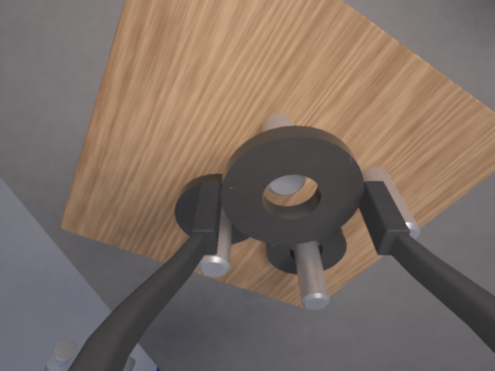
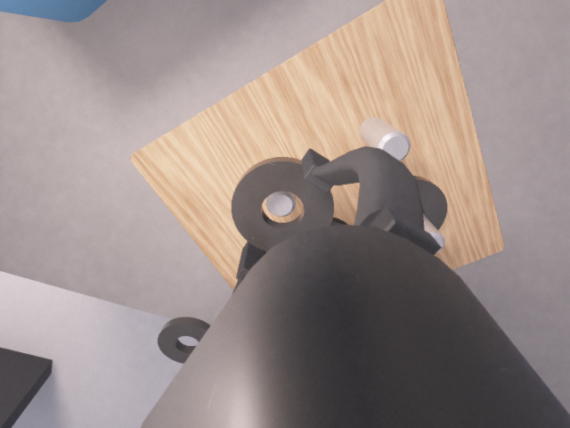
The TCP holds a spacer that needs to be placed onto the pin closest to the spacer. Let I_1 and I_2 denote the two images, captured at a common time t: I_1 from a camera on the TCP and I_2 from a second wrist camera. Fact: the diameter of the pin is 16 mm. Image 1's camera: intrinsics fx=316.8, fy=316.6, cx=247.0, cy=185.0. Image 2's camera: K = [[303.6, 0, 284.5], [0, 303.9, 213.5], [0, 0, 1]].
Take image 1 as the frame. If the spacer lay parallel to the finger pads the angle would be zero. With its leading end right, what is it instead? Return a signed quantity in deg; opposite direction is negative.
0
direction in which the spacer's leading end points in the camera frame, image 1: [0.00, -0.63, 0.78]

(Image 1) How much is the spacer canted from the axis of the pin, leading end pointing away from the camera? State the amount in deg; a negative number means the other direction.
0
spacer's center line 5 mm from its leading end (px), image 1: [290, 193]
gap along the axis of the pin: 0.9 mm

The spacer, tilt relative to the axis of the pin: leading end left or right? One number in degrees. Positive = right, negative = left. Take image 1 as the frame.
0

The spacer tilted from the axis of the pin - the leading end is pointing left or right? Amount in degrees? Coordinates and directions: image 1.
0°
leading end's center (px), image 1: [289, 185]
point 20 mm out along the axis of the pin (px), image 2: [280, 223]

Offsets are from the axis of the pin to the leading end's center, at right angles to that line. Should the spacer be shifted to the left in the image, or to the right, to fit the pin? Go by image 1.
It should be shifted to the left.

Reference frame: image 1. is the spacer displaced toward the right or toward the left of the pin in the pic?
toward the right
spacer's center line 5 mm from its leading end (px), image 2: [282, 208]
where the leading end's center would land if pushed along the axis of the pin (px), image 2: [282, 203]
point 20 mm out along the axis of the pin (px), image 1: [291, 219]
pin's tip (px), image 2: [280, 205]
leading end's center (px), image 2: [282, 204]
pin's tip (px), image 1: [286, 183]
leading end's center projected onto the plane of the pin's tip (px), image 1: [289, 184]
